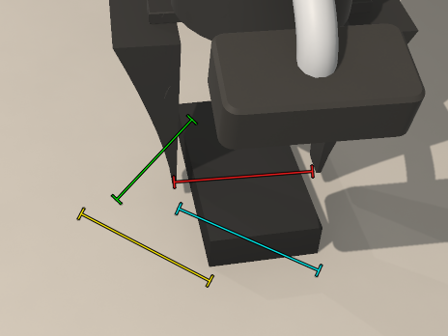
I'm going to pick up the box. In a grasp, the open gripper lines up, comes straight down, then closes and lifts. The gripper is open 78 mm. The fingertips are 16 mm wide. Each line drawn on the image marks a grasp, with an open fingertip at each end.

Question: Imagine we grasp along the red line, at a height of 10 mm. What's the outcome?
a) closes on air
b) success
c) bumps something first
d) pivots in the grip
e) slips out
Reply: b
